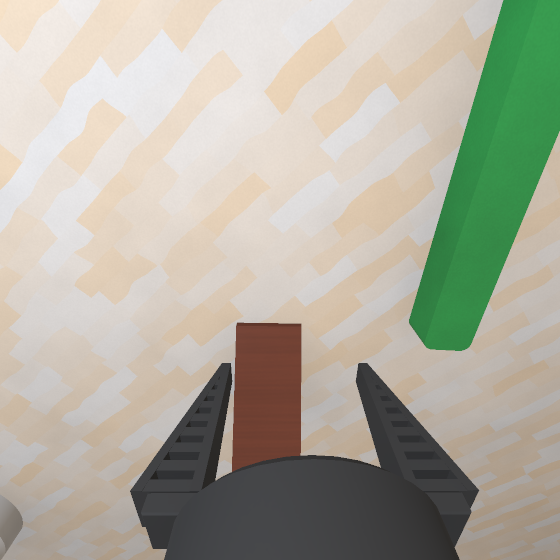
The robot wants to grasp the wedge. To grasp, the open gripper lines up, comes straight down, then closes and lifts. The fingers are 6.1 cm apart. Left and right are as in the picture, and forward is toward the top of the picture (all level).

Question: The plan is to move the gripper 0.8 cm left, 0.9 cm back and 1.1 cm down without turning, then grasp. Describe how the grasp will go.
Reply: It's held firmly, and lifts cleanly.

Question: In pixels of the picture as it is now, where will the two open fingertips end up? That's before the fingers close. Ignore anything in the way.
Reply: (220, 371) and (334, 371)

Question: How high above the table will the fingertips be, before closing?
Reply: 1.2 cm
